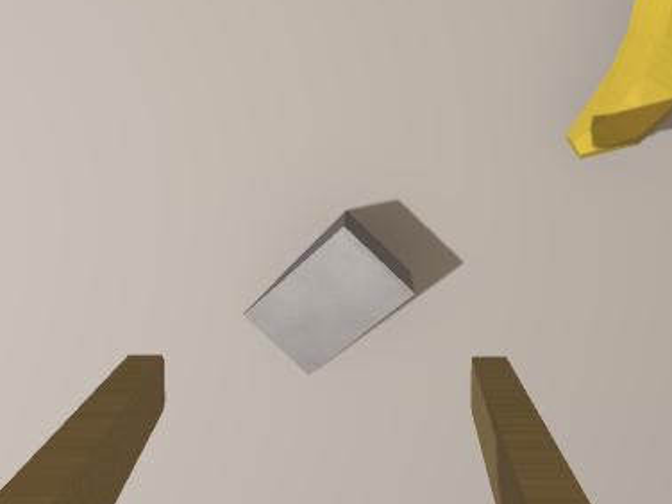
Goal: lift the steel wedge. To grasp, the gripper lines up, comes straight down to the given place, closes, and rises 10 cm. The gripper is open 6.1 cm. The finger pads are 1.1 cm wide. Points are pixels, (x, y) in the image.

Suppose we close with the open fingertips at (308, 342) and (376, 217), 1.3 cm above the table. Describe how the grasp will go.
It slips out of the fingers as they lift.
